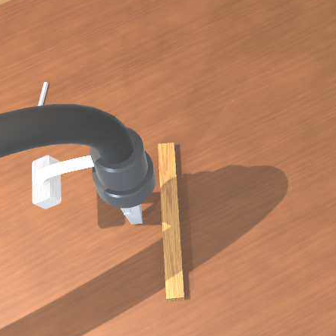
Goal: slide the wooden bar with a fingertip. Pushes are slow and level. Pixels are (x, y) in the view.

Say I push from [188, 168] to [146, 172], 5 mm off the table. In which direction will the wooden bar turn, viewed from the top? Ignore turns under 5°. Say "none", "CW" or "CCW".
CCW
